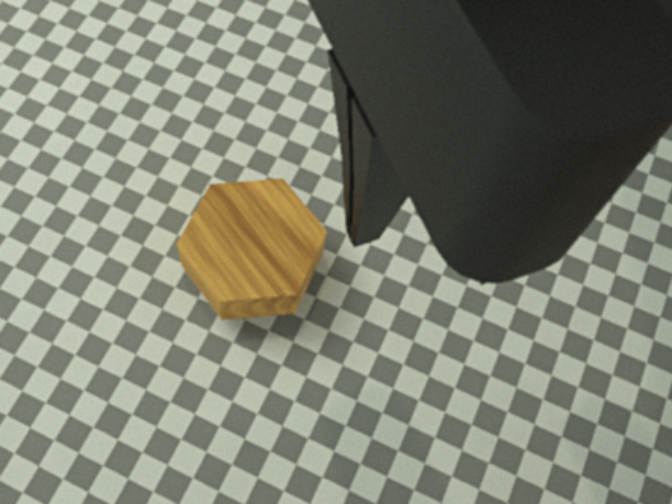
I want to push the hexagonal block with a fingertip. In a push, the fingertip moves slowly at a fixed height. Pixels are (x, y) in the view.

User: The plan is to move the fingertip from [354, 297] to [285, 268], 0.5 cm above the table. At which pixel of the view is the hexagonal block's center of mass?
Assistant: [252, 248]

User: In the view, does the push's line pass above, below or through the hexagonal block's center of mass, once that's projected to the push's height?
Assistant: Through it

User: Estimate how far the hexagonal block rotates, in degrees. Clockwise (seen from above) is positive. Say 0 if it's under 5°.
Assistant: 0
